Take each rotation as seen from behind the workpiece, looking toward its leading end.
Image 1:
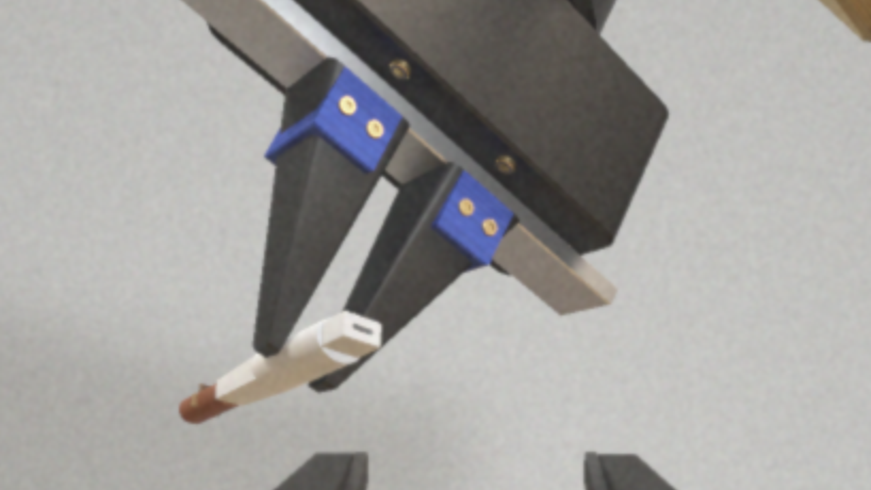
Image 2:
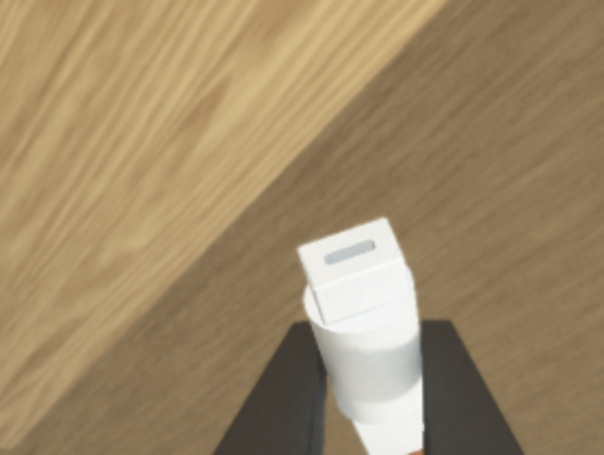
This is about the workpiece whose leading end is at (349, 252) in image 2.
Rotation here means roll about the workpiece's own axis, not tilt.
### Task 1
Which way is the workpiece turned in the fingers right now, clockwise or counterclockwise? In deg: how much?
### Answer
clockwise, 20°

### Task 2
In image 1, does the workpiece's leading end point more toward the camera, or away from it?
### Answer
toward
